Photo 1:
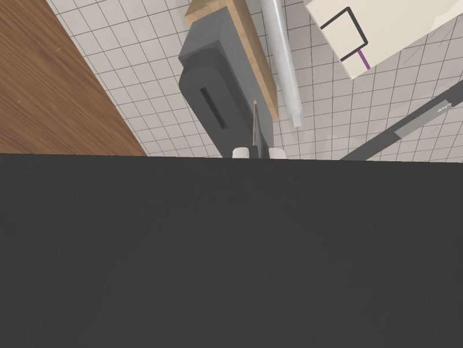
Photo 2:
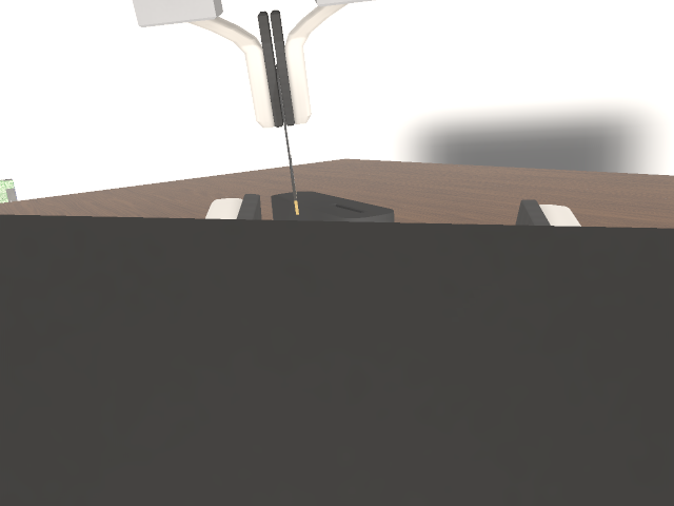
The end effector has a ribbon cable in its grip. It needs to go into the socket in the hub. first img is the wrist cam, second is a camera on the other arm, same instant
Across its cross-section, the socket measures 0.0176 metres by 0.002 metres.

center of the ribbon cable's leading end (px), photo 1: (254, 124)
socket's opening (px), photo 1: (214, 110)
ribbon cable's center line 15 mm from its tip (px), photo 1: (256, 142)
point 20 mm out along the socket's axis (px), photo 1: (207, 151)
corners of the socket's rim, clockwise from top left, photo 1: (199, 90), (204, 88), (227, 128), (223, 130)
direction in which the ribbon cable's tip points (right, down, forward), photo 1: [0.03, -0.51, 0.86]
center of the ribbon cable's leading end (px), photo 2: (295, 200)
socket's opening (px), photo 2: (347, 207)
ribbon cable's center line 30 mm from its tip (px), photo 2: (280, 90)
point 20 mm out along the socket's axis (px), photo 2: (342, 131)
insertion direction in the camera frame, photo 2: [0.07, 0.97, 0.25]
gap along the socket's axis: 2.6 mm
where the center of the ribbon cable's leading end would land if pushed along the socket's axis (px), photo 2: (296, 209)
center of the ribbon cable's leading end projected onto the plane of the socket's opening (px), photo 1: (254, 119)
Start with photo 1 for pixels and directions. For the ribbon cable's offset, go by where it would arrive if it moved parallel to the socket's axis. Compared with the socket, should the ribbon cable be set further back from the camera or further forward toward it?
Further forward
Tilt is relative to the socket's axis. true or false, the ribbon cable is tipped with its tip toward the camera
false
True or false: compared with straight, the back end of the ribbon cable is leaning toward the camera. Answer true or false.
true
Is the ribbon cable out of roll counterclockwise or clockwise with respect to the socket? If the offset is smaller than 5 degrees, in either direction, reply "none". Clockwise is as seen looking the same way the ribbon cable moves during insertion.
clockwise
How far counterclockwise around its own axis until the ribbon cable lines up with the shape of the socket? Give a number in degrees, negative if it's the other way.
+22
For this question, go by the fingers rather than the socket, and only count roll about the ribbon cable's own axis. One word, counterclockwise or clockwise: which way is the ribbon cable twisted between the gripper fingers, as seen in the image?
counterclockwise
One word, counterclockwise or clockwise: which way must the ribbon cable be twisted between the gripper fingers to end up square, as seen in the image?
clockwise
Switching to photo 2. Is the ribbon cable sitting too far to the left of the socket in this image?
Yes
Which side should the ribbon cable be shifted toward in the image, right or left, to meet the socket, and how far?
Right, 13.8 mm
